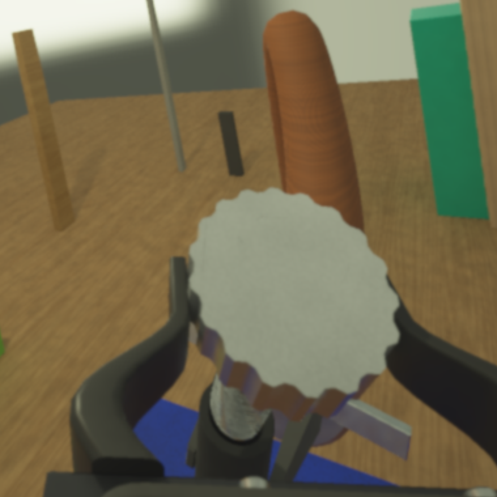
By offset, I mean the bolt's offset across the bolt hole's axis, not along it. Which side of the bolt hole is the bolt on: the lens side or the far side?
the lens side
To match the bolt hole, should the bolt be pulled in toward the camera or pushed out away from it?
Pushed out
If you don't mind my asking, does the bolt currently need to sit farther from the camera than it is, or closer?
farther
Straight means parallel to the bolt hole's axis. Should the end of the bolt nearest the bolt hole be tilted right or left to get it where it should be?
right
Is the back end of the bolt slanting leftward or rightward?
It slants rightward.
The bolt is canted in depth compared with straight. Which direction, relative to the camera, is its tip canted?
Away from the camera
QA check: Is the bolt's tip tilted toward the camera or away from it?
The tip is tilted 19° away from the camera.
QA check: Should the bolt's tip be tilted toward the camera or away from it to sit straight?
The tip should be tilted 19° toward the camera.
